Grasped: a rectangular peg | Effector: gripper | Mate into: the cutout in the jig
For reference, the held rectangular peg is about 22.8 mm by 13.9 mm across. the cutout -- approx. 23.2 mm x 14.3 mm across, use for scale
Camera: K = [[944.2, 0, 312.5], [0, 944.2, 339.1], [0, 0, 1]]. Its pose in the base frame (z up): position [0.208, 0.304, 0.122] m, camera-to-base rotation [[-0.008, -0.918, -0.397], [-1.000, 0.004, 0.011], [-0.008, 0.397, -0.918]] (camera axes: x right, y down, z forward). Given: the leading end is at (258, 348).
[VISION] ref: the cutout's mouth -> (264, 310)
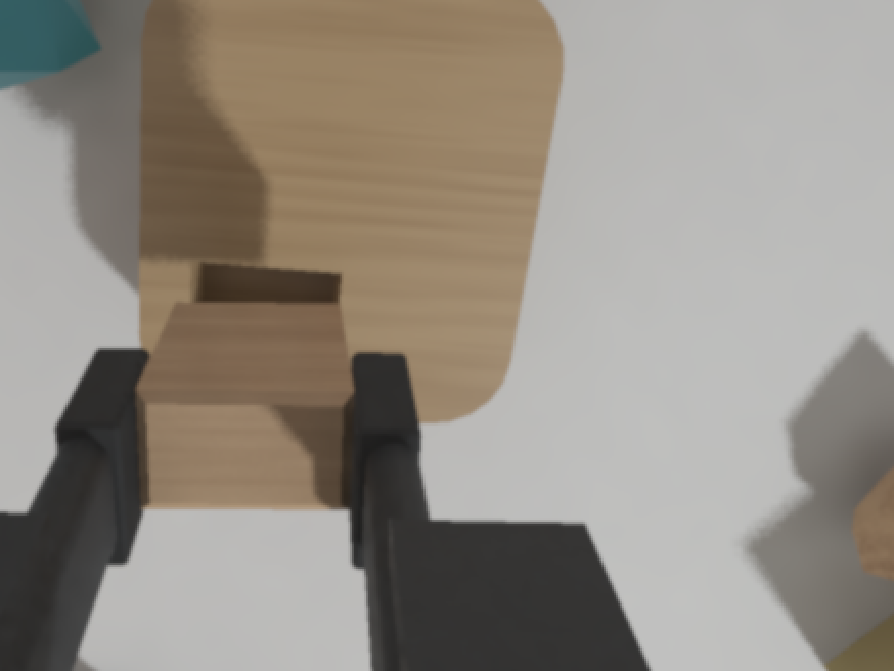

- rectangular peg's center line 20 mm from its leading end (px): (251, 399)
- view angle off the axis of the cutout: 22 degrees
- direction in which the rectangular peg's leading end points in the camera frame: [-0.02, -0.31, 0.95]
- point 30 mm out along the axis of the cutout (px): (250, 397)
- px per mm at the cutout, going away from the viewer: 5.9
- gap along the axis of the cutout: 14.7 mm
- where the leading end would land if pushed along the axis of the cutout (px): (264, 309)
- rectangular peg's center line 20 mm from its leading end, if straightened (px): (248, 414)

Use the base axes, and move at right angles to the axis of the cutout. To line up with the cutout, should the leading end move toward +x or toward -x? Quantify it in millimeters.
-x, 0.1 mm

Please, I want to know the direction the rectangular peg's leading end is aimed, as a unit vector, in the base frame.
[-0.10, 0.03, -0.99]

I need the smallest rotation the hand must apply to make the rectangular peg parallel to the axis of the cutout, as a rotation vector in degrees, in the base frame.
[-1, -6, 0]

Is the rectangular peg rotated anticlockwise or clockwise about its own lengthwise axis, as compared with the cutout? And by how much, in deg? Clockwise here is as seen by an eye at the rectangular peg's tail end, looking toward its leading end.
anticlockwise, 4 degrees

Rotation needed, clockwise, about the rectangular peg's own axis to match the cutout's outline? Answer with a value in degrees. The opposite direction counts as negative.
4

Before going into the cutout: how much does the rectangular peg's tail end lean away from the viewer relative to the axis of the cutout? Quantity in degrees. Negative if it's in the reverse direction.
-6

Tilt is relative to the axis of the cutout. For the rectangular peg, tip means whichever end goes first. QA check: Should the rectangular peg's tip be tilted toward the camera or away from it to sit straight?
The tip should be tilted 6° toward the camera.
